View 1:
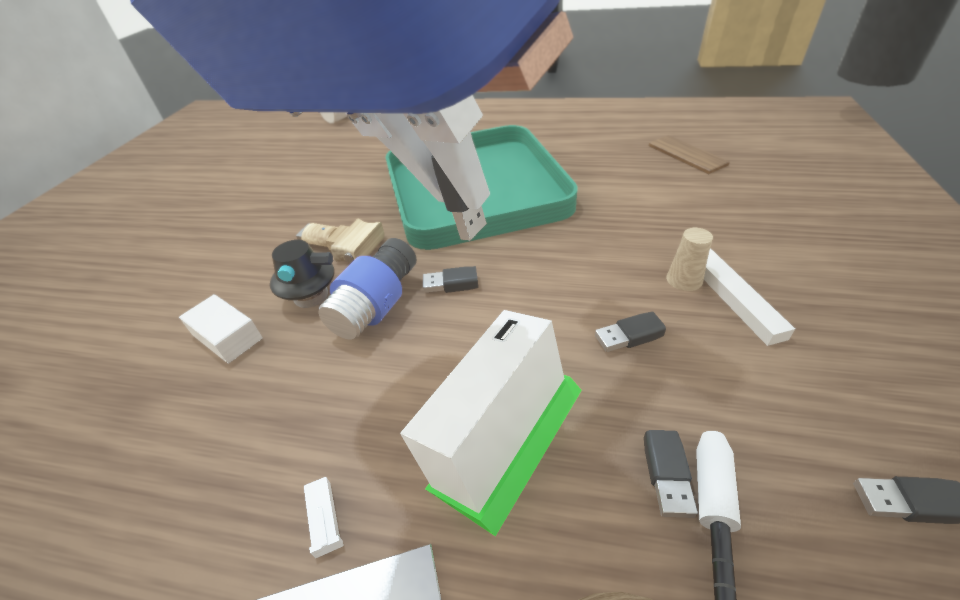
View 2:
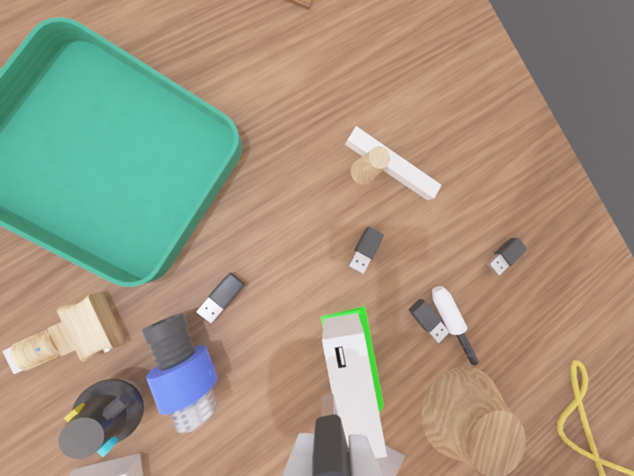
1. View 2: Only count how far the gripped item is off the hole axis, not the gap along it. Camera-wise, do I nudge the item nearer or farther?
farther

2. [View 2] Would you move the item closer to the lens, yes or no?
No

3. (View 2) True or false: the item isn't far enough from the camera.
True

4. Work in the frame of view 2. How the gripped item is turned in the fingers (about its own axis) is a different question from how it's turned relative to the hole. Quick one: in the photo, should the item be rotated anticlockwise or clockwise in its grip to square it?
It should be rotated clockwise in its grip.

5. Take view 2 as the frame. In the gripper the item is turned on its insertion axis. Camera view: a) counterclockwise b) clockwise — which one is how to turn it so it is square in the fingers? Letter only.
b

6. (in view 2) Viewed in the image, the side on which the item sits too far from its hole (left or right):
Left
